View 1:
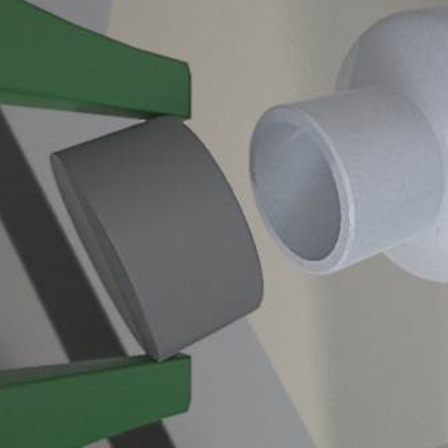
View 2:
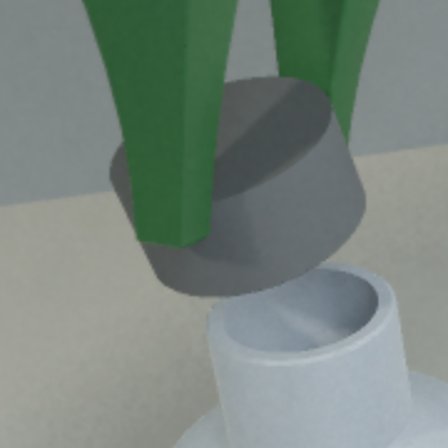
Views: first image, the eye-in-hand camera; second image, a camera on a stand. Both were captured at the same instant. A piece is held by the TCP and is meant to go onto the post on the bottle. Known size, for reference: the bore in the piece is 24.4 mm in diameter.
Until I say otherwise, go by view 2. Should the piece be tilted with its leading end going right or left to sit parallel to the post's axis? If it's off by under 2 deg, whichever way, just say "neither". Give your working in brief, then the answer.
Leading end at [260, 229]
10 mm back along its center line: [231, 164]
If it were straight, that would be at [246, 159]
The difference has a component of 15.4 px left
At about 8.52 px/mm, that's 15.4 / 8.52 = 1.8 mm
Its back end leans asin(1.8 / 10) = 10° that way, so its leading end points right
So: Left
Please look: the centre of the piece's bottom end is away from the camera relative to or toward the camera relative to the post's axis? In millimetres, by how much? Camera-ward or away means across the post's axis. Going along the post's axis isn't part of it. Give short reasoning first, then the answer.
View 2: leading end at [260, 229], post at [300, 309]
View 1: leading end at [208, 215], post at [295, 193]
Let g be the gap along the axis, d the offset away from view 2's camera, and s the offset to the right in view 2
s ≈ -3.1 mm
In view 2 it looks 10.6 mm out along the axis: 0.85 g + 0.53 d = 10.6
In view 1 it looks -0.5 mm across the axis (down is positive): -0.91 d - 0.41 s = -0.5
Solving: g = 11.3 mm, d = 1.9 mm
So: Away, 1.9 mm
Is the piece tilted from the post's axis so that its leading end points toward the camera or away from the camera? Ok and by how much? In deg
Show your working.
If it were straight, the piece would be seen about 61° from end-on
It's seen about 59° from end-on
Its back end leans 61 - 59 = 2° toward the camera, so its leading end points away from the camera
So: Away, 2 deg
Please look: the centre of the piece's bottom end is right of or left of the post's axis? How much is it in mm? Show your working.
Leading end at [260, 229], post at [300, 309]
Gap along the axis ≈ 11.2 mm
Pushed straight on, it lands at [274, 305]
Its miss has a component of 25.2 px left
Scale that way ≈ 8.13 px/mm
Offset = 25.2 / 8.13 = 3.1 mm
So: Left, 3.1 mm
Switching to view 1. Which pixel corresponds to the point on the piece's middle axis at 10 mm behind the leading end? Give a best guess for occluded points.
[133, 248]
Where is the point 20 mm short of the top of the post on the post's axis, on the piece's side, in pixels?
[154, 237]
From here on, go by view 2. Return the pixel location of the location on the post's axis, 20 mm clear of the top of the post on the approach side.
[275, 171]
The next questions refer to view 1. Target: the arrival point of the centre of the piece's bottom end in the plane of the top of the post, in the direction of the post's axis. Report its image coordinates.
[280, 193]
